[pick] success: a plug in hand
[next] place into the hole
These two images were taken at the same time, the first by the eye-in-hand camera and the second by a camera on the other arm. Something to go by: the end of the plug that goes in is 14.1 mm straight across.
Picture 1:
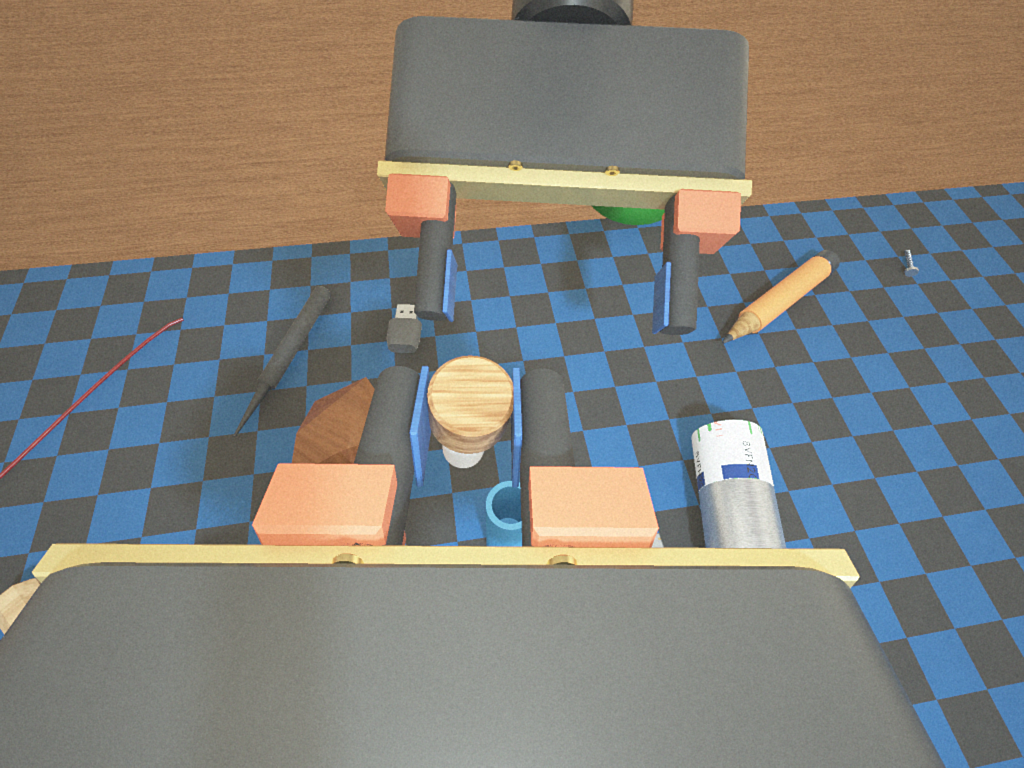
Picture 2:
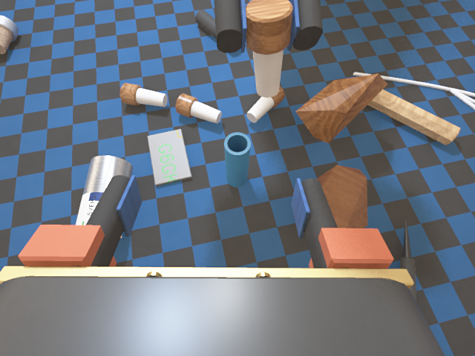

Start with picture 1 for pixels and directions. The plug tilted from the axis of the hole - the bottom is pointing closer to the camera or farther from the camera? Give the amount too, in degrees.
7° farther
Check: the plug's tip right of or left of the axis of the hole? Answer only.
Left
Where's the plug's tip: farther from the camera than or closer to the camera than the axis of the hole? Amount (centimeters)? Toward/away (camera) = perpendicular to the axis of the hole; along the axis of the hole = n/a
0.03 cm farther
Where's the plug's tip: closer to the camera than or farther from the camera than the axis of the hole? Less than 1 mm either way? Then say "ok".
ok
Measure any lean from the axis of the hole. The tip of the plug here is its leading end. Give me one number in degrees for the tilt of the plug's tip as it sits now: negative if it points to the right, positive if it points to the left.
+5°
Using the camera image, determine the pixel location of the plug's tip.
[463, 448]
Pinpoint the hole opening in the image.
[510, 504]
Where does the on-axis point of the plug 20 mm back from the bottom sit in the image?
[466, 425]
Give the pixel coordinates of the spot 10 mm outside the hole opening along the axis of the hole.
[511, 496]
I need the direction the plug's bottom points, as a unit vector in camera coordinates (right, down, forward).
[-0.13, 0.40, 0.91]
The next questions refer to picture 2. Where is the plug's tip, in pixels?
[267, 89]
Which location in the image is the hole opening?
[237, 143]
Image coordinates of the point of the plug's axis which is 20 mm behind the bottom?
[267, 56]
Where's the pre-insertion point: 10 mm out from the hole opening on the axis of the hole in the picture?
[237, 135]
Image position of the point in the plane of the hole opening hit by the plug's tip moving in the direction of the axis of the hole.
[259, 142]
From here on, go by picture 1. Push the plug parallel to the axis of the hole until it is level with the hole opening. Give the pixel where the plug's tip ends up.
[469, 504]
